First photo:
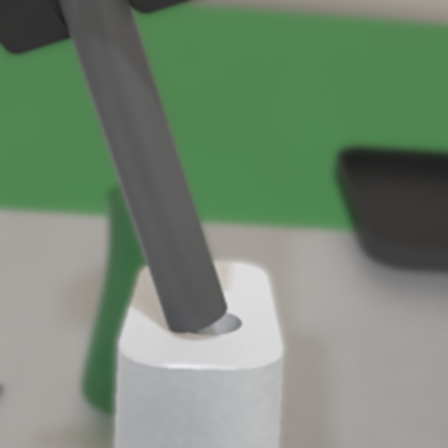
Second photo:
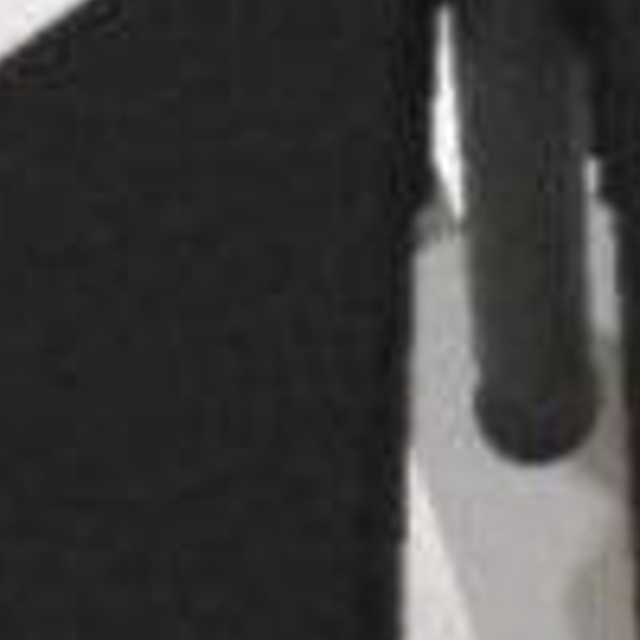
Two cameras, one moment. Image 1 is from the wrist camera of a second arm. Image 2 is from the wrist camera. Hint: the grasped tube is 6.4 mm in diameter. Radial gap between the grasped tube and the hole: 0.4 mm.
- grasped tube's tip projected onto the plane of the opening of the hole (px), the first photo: (197, 330)
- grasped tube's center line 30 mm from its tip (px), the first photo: (105, 33)
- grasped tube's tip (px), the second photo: (531, 344)
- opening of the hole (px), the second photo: (537, 399)
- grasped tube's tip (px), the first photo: (197, 316)
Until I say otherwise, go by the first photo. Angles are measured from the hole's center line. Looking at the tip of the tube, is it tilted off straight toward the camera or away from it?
Away
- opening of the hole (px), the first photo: (207, 321)
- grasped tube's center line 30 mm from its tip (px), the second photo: (516, 52)
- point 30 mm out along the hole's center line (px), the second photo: (332, 244)
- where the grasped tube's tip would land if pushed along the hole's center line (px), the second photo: (540, 351)
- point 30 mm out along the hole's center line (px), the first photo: (220, 34)
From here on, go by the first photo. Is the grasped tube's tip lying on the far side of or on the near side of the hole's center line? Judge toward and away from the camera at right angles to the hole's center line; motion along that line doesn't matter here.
near side
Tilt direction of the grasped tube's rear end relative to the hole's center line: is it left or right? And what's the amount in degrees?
left, 19°
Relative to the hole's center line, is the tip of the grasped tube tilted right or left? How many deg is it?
right, 19°
